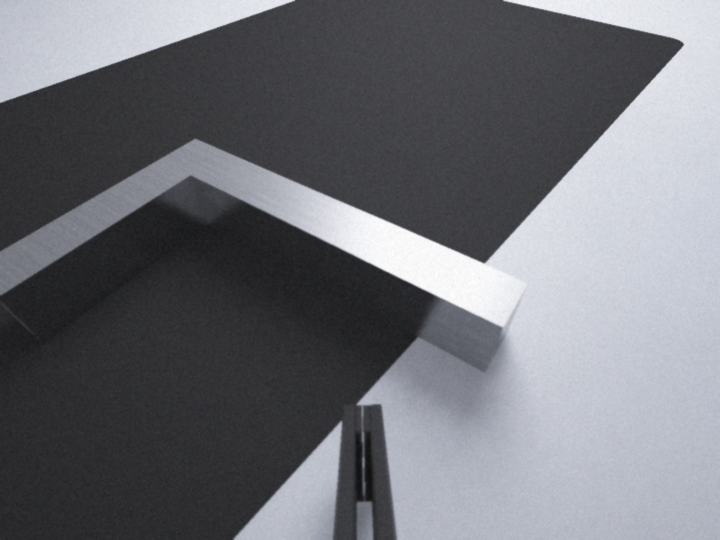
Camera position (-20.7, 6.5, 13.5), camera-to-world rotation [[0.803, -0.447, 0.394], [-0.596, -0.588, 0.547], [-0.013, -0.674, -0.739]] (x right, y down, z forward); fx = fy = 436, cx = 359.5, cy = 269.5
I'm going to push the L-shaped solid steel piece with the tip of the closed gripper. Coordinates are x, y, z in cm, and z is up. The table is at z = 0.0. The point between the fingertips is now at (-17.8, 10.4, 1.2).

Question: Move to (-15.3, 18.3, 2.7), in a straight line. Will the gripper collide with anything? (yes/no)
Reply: yes
